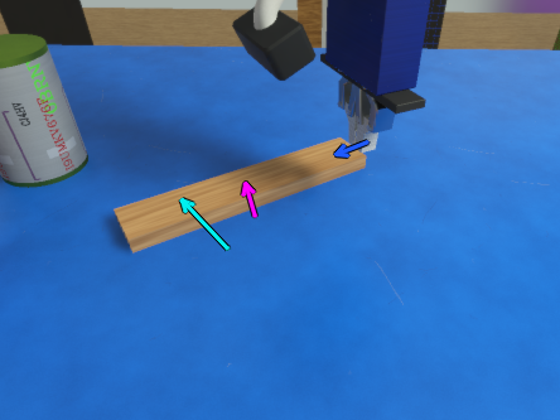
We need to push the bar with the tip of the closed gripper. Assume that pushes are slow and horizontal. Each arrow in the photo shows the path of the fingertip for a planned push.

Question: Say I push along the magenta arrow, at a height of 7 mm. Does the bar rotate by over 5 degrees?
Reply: Yes.
